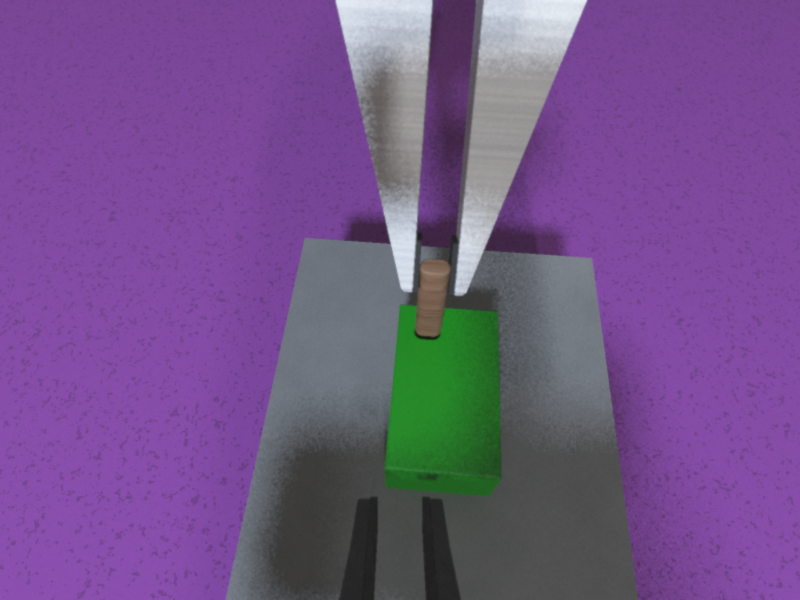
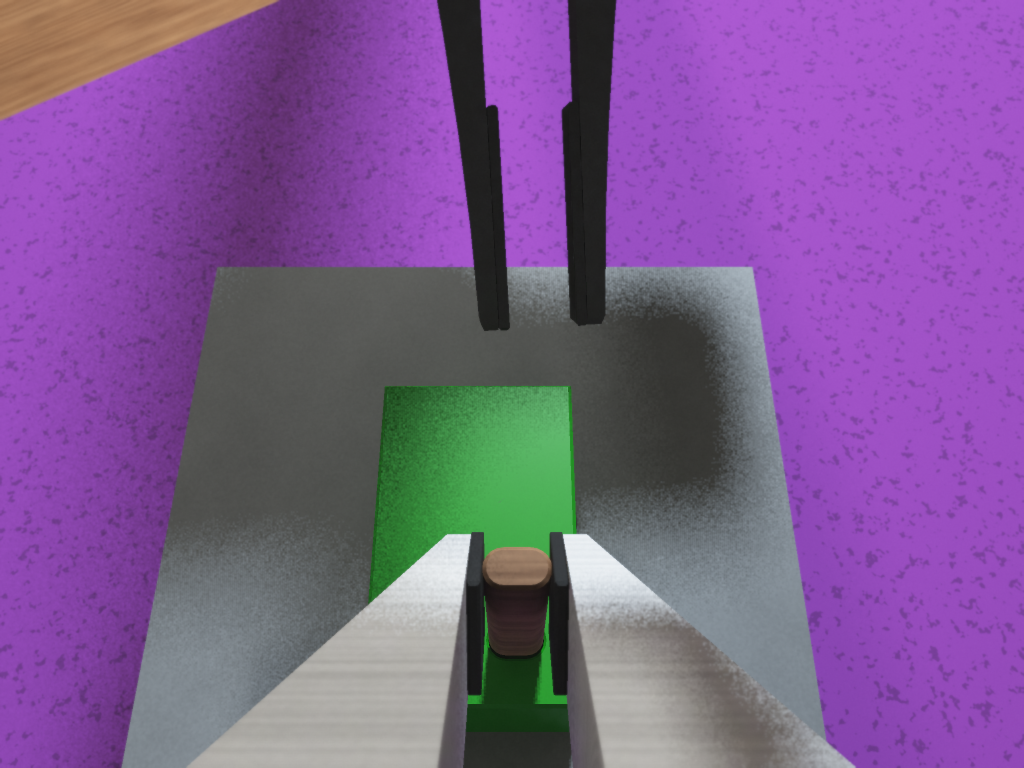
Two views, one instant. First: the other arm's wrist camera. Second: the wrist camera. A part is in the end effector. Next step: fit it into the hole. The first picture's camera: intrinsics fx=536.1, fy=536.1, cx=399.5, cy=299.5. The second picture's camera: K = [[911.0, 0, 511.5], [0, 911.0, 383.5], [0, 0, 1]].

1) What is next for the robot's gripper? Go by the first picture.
It's lined up and straight, so push it straight in.
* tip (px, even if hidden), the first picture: (427, 329)
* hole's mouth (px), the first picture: (427, 331)
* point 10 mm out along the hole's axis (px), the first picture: (429, 317)
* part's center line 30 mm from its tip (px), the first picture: (433, 281)
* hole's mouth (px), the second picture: (516, 640)
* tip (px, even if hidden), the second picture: (516, 638)
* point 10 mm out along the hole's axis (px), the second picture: (516, 624)
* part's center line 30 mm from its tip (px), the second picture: (516, 584)
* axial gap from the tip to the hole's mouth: 1 mm
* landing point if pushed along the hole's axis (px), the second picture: (516, 640)
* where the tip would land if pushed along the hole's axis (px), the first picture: (427, 331)
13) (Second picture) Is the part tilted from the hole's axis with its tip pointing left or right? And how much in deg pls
0.0°
